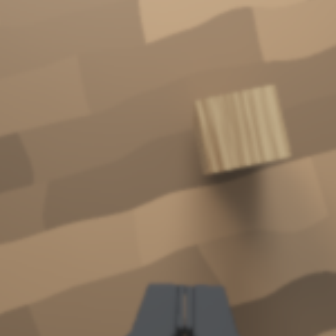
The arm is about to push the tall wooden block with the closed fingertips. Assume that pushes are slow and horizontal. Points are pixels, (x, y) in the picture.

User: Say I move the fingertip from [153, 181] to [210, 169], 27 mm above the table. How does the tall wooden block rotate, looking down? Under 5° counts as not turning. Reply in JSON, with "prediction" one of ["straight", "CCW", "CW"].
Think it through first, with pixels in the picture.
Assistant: In the picture, it goes mostly right.
The center of mass is at [233, 137]. Projected to the push's height, it's at [230, 140].
The push's line passes below the center of mass.
Pushing right, below the center of mass, turns it counterclockwise.
Answer: {"prediction": "CCW"}
